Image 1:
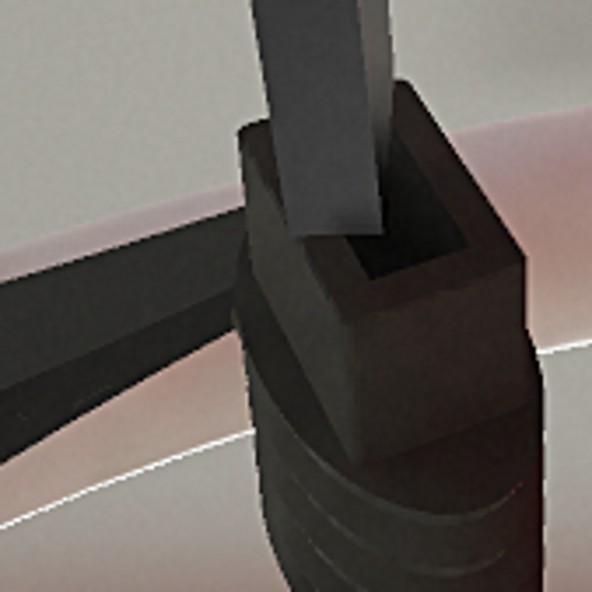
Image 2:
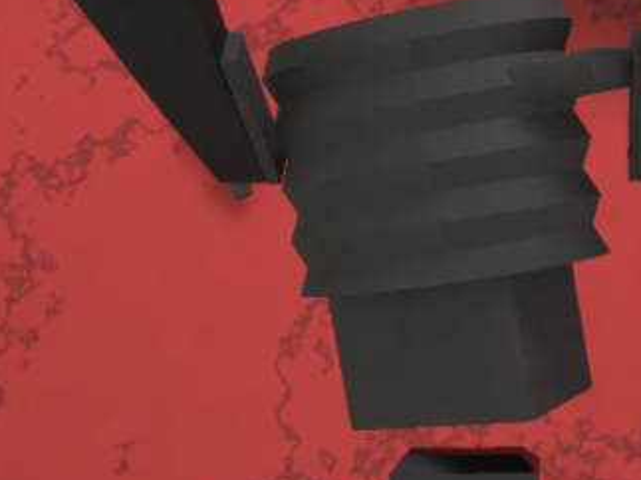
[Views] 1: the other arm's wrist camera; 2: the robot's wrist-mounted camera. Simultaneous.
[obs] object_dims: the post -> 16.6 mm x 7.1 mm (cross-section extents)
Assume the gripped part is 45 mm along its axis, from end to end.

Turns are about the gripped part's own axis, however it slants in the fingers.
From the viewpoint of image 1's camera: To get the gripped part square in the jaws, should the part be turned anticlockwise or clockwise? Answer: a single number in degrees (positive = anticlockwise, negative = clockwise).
-26
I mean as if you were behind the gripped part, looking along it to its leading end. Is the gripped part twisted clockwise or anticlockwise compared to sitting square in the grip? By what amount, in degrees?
26° clockwise
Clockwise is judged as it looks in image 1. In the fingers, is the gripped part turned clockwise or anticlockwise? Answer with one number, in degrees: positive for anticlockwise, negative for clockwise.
+26
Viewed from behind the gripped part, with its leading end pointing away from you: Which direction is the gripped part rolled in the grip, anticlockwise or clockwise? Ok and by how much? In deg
26° clockwise
